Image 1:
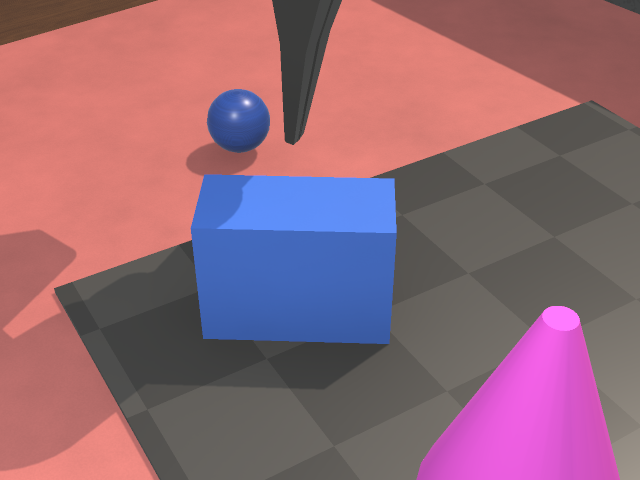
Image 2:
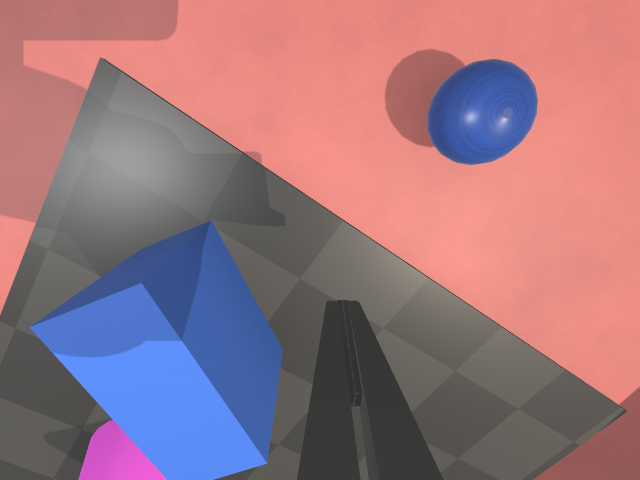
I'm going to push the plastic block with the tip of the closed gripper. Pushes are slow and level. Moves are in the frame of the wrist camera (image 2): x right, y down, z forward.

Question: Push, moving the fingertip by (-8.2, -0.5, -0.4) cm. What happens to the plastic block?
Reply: It slides, and turns counterclockwise by about 35° (seen from above).

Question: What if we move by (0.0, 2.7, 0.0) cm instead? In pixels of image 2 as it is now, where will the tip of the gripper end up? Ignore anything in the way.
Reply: (343, 384)

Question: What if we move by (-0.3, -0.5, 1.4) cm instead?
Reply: (332, 285)

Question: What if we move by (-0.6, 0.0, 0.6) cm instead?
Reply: (324, 301)

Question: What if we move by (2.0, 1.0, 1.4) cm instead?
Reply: (390, 322)
